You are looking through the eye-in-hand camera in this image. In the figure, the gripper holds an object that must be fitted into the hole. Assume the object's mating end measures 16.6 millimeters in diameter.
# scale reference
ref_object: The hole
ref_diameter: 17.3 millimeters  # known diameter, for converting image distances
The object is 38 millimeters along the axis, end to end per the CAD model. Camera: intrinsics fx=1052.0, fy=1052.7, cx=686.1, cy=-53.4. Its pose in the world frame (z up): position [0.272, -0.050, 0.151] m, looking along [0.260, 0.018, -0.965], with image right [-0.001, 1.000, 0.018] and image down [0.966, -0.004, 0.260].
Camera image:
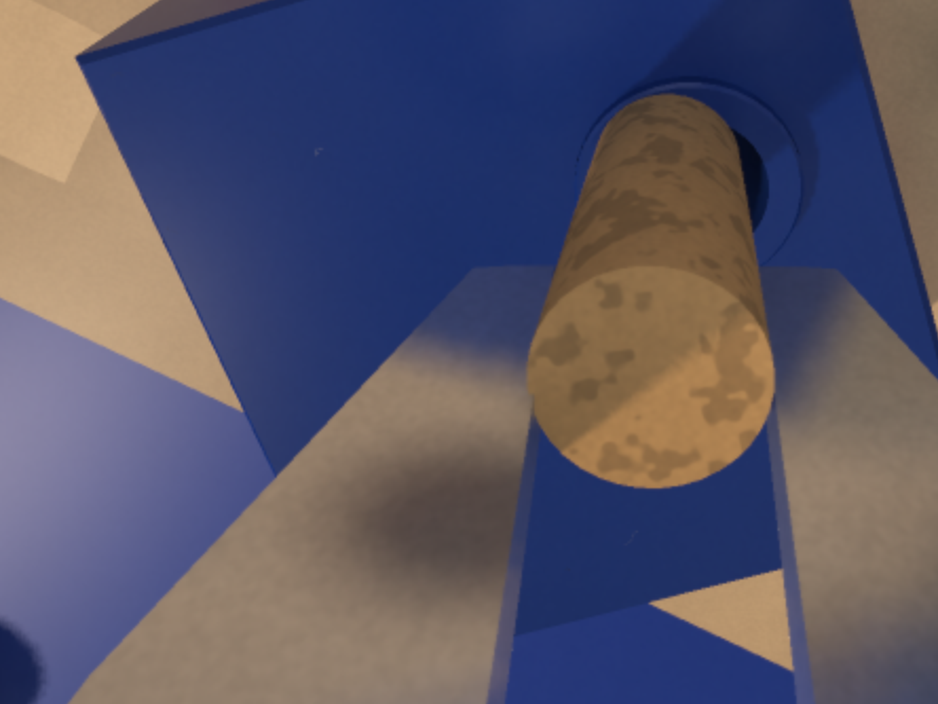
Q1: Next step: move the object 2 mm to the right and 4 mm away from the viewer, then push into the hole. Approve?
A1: No. Tilt the object's back end 3° away from the viewer, pivoting on its tip. Then make that move, and guide it straight in.

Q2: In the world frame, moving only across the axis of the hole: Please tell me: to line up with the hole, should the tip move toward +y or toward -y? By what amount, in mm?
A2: +y, 2 mm

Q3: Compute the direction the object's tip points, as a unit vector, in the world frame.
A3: [0.06, 0.03, -1.00]

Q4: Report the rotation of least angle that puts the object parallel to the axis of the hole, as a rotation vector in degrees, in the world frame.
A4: [-2, 3, 0]

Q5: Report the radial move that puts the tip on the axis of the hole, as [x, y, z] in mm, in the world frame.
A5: [3.7, 2.3, 0.0]
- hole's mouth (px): (689, 191)
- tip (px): (667, 162)
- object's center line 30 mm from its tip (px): (655, 319)
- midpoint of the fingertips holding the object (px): (655, 286)
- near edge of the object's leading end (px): (665, 94)
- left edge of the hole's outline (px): (609, 193)
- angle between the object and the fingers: 10°
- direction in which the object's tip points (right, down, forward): [0.01, -0.21, 0.98]
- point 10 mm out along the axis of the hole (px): (691, 240)
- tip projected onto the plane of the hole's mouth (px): (667, 160)
